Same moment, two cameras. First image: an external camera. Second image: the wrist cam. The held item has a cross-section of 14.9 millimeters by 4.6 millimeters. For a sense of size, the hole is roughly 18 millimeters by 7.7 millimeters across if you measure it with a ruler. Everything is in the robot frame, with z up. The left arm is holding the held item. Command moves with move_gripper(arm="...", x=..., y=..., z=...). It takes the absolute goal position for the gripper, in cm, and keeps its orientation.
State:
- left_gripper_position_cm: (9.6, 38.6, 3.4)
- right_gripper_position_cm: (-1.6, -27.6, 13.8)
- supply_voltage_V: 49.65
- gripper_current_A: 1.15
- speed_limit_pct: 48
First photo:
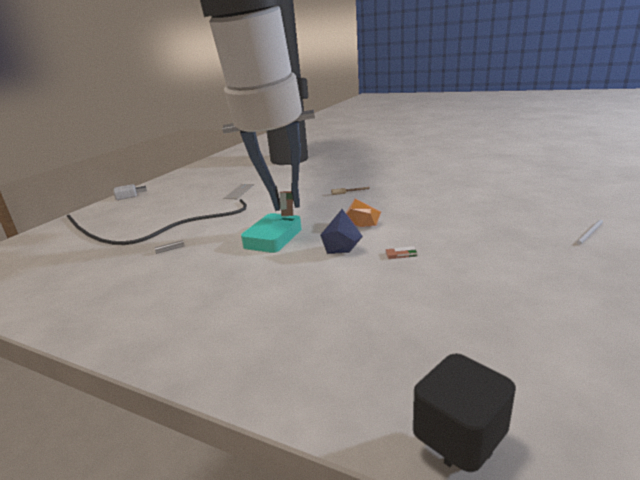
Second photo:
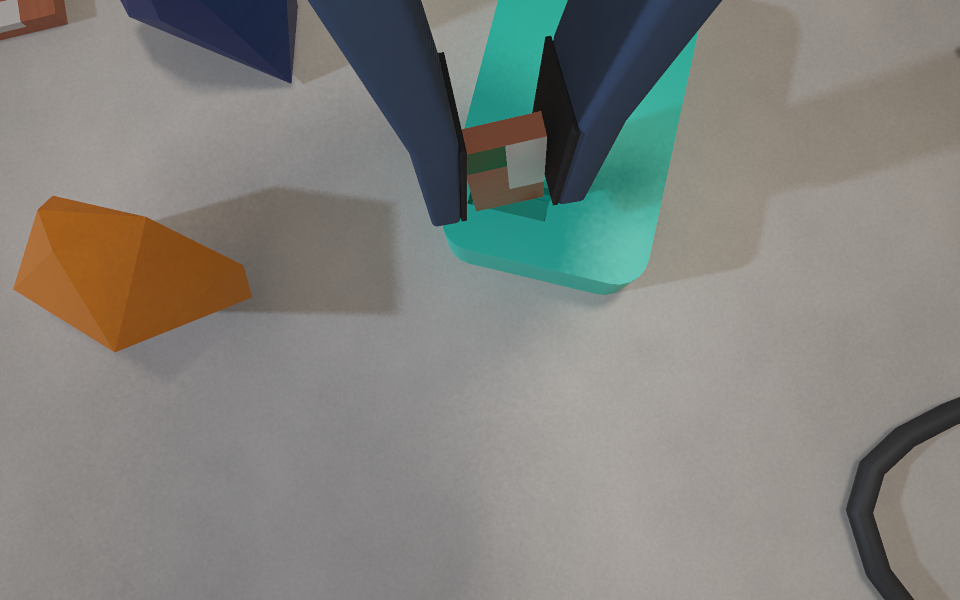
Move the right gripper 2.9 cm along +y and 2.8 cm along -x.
move_gripper(arm="right", x=-4.4, y=-24.7, z=13.8)
